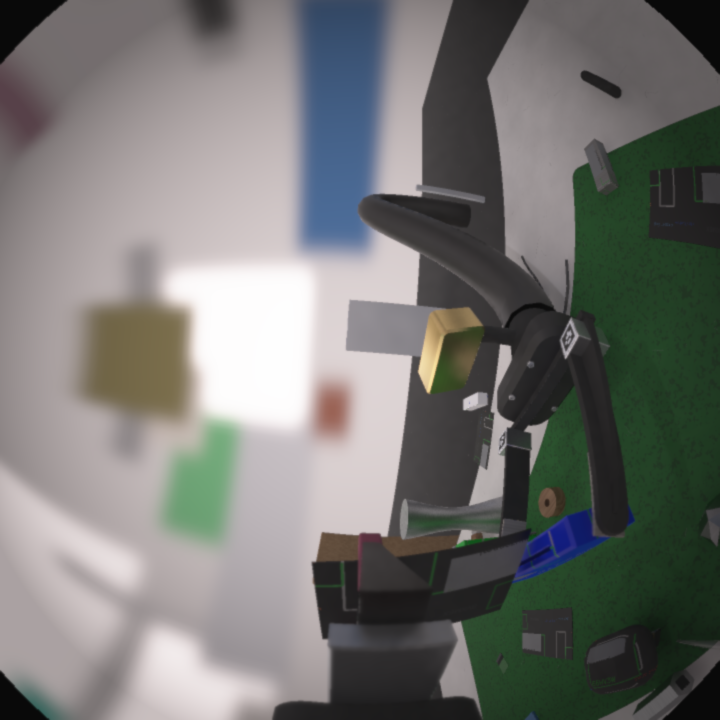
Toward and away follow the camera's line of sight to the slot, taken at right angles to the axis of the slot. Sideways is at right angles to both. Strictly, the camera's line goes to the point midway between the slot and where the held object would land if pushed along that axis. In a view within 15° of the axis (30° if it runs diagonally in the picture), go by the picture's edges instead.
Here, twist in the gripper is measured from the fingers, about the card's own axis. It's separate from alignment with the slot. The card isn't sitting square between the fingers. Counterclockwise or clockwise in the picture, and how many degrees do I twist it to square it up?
Counterclockwise, 7.2°
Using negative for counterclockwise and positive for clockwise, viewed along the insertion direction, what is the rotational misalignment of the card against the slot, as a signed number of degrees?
-34.1°
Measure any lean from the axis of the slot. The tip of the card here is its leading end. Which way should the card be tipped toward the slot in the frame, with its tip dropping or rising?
dropping
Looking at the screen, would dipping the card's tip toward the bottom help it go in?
Yes
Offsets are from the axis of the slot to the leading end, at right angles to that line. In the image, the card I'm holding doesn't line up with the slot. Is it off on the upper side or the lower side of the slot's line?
lower
